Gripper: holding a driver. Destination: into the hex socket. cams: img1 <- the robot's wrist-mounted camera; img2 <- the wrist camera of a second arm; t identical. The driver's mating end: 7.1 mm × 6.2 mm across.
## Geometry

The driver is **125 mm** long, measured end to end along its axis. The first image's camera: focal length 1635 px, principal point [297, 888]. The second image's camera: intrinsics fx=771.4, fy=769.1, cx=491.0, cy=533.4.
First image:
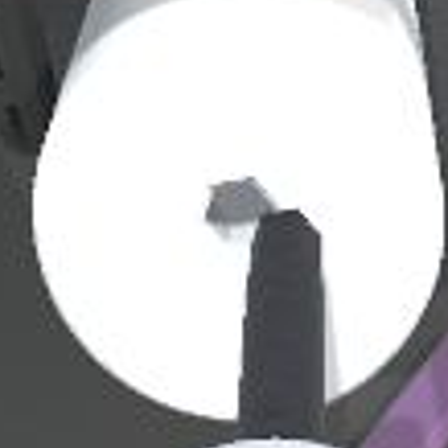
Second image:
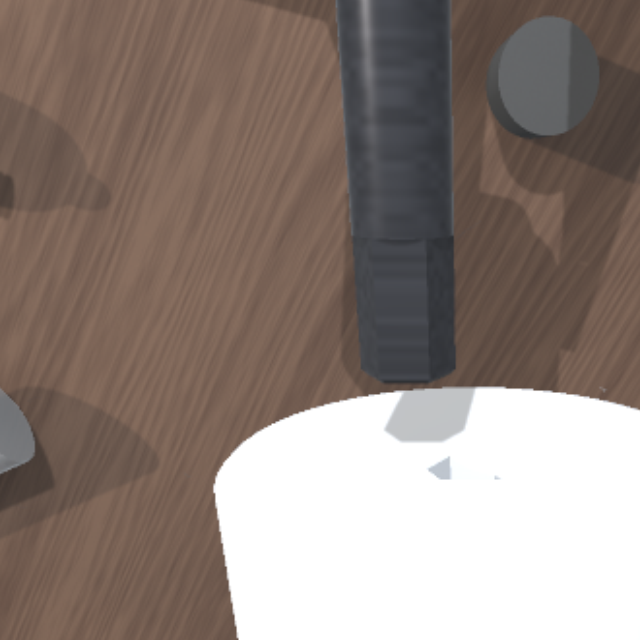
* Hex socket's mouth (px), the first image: [239, 221]
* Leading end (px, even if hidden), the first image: [285, 241]
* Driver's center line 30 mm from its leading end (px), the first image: [281, 391]
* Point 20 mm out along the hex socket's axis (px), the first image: [231, 310]
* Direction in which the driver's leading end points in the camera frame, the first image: [0.01, -0.70, 0.72]
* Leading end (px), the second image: [408, 374]
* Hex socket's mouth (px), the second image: [472, 460]
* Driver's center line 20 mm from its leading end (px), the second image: [396, 68]
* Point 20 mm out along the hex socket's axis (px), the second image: [472, 187]
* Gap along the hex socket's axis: 0.0070 m
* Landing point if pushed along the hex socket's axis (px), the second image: [411, 460]
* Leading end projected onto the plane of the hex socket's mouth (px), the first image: [286, 212]
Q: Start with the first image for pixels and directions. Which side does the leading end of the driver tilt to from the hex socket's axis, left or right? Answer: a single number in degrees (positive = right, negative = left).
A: 0
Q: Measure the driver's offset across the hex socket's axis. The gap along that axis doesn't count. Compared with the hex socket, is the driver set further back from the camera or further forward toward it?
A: Further forward
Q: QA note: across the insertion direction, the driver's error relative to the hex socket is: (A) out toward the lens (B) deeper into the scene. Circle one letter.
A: A
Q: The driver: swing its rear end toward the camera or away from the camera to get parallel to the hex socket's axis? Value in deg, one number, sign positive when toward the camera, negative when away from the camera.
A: 0
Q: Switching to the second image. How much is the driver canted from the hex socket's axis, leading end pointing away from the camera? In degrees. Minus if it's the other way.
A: 0
